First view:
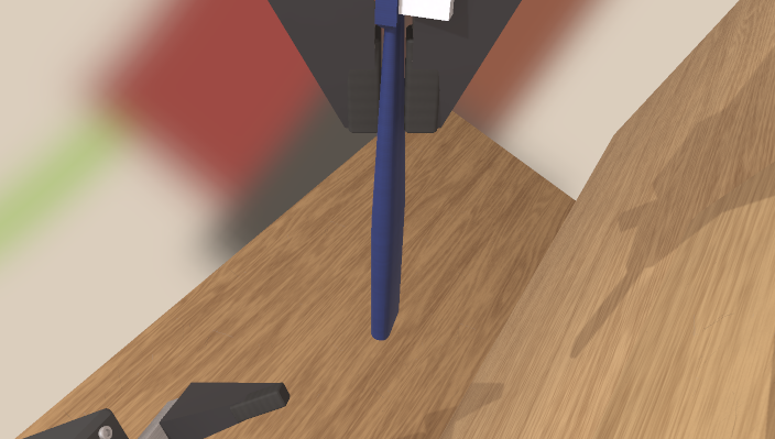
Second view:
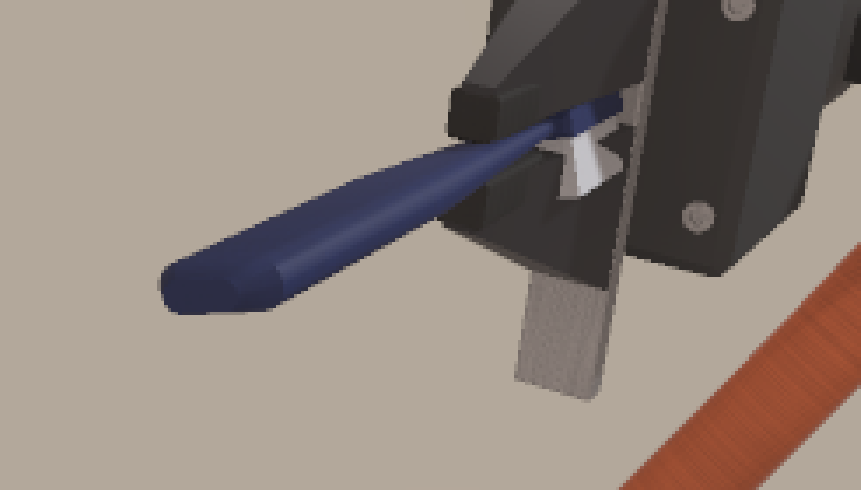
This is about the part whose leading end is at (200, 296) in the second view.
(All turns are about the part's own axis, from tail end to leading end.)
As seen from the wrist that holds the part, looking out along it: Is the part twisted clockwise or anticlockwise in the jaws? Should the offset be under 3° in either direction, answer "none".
clockwise

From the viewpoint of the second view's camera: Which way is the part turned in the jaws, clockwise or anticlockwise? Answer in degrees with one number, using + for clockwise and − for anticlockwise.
-18

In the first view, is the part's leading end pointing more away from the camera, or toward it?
away

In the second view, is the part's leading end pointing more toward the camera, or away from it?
toward

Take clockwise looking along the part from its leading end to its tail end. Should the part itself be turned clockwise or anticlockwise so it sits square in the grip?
clockwise

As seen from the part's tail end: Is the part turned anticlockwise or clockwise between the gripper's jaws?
clockwise
